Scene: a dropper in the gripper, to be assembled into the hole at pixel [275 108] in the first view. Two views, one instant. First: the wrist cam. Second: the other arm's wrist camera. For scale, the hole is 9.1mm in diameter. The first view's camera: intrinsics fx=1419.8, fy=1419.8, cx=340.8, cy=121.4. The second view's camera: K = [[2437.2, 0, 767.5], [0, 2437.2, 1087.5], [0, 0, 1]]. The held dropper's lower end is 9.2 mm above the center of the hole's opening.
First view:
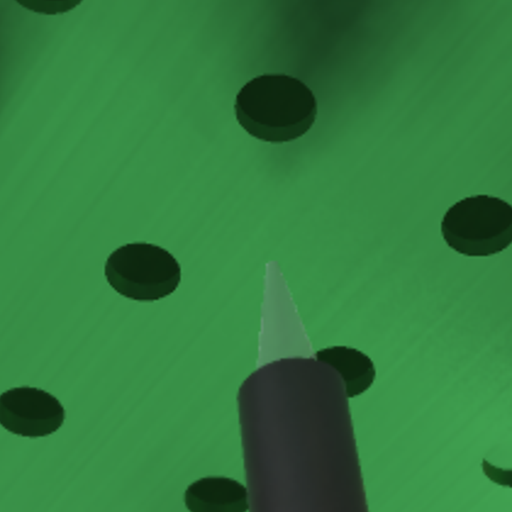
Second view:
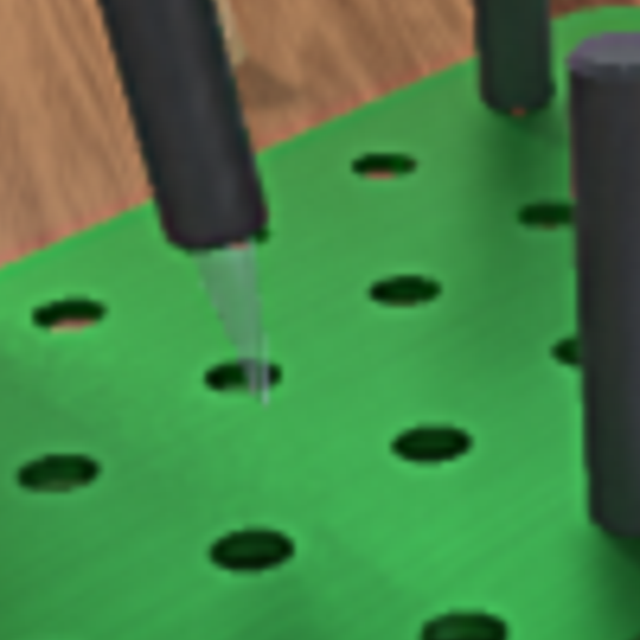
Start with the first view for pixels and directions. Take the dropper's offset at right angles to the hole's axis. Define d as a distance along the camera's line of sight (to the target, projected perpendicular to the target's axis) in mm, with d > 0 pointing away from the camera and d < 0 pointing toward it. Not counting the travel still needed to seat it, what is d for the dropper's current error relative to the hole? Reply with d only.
14.8
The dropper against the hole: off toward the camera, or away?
away
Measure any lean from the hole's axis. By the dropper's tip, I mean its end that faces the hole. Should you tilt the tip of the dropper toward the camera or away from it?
away
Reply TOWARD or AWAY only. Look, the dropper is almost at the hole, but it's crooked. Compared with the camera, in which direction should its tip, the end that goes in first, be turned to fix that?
AWAY
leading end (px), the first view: (272, 265)
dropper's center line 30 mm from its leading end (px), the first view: (304, 486)
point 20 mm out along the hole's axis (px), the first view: (268, 220)
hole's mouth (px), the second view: (251, 550)
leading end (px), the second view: (264, 402)
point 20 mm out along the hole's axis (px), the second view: (224, 370)
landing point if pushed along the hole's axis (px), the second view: (275, 481)
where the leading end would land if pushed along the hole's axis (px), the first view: (275, 214)
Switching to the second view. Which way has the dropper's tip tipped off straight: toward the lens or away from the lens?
Toward the lens, by 6°.
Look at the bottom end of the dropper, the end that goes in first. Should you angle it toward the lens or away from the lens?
away
